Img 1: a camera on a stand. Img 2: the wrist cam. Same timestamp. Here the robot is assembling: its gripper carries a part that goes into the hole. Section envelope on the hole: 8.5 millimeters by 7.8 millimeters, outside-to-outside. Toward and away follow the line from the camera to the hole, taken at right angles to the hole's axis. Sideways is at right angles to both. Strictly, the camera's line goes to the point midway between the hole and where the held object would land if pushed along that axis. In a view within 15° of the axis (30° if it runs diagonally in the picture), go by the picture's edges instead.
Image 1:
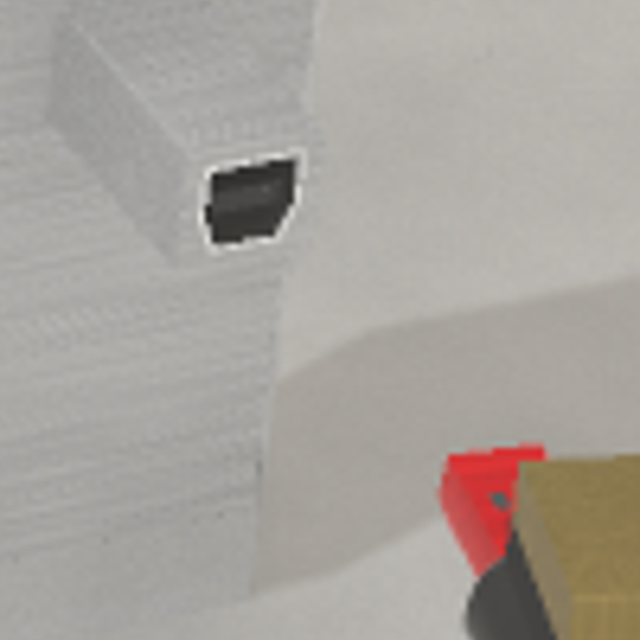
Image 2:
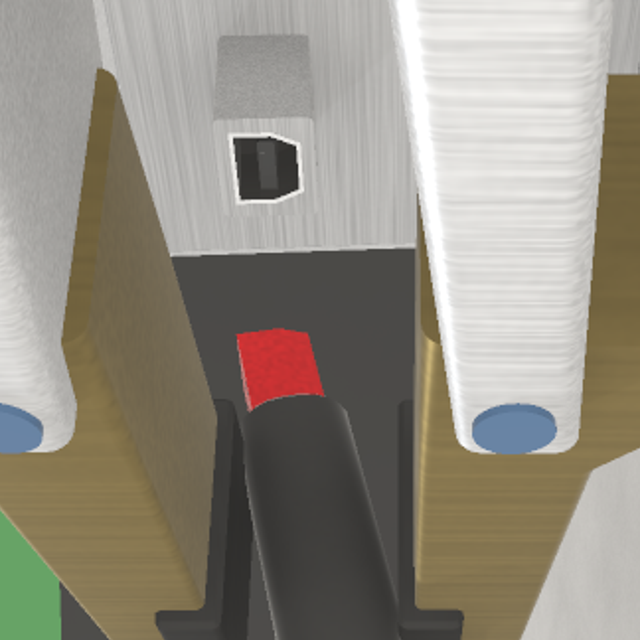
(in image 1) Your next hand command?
Tilt the part's rear end 10.5 degrees right and 2.4 degrees towards the camera, pivoting on its tip. Shift the part 0.6 mm towards the camera. Then push it straight in.
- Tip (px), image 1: [485, 480]
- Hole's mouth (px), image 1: [250, 202]
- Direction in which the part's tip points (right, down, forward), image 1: [-0.23, -0.55, 0.80]
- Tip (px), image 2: [274, 356]
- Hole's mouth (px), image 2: [267, 168]
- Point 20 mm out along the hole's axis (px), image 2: [267, 256]
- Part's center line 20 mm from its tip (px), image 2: [308, 501]
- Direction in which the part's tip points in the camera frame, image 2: [-0.24, -0.81, 0.54]
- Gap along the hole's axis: 38.9 mm
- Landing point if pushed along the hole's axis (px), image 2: [273, 168]
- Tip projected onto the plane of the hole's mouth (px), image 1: [249, 209]

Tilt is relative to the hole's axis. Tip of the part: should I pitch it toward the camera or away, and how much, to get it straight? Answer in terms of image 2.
Away, 6.1°

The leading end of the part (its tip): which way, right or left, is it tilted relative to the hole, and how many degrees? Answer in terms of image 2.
Left, 9.0°

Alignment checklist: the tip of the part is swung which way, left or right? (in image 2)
left
